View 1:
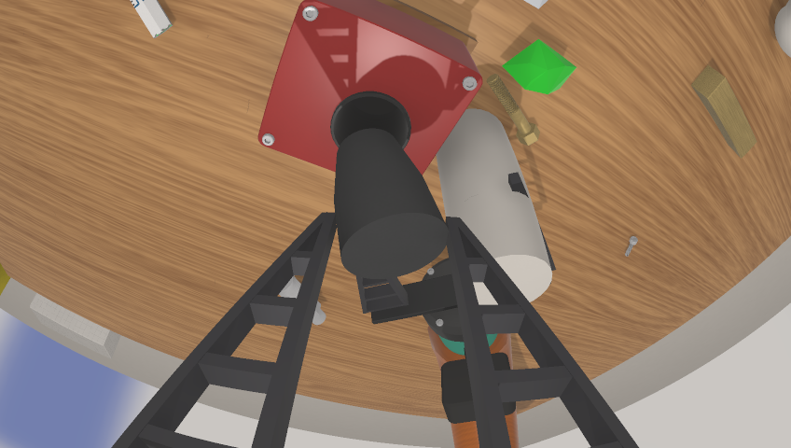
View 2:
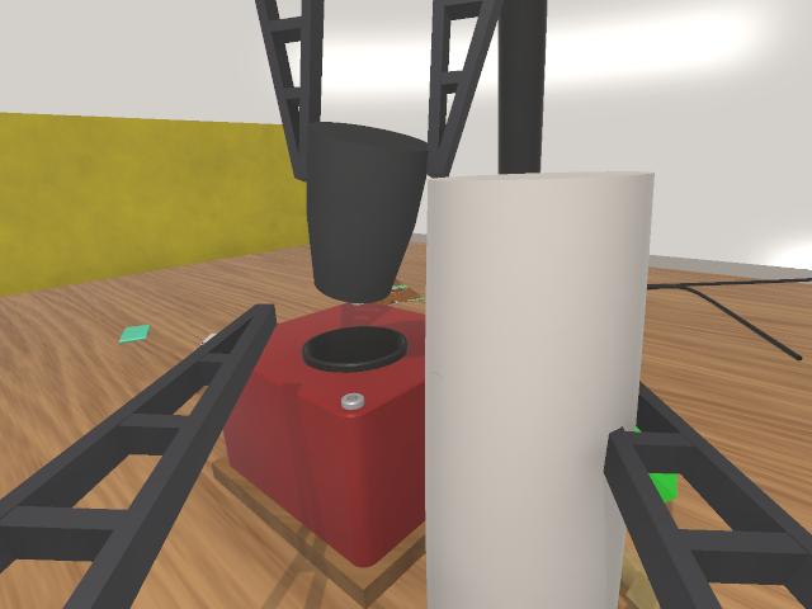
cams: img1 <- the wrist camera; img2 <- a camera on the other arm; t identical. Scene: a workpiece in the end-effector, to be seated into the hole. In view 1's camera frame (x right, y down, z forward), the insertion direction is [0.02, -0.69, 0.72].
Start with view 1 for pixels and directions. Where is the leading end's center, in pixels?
(367, 153)
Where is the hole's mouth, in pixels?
(370, 130)
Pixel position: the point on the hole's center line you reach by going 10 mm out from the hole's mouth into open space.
(368, 142)
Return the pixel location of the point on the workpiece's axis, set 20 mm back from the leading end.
(378, 190)
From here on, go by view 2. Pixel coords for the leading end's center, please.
(353, 284)
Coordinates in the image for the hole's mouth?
(355, 343)
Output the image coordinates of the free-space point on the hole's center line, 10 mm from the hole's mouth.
(352, 314)
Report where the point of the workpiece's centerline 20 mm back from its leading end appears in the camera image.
(360, 225)
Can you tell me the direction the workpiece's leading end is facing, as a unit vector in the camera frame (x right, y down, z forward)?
[-0.18, 0.86, 0.47]
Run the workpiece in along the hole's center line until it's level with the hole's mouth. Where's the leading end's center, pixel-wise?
(357, 342)
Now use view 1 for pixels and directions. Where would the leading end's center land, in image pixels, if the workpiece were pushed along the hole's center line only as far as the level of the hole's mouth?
(371, 128)
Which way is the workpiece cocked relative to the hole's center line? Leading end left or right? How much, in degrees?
16° left
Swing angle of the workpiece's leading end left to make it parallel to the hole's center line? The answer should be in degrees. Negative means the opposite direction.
-16
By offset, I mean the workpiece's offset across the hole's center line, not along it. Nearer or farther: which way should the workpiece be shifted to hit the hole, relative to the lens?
Farther
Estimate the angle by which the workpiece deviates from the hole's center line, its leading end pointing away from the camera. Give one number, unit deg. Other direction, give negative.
-5
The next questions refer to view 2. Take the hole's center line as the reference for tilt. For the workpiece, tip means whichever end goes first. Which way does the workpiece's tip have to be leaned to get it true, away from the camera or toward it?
Toward
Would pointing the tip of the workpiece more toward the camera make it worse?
No
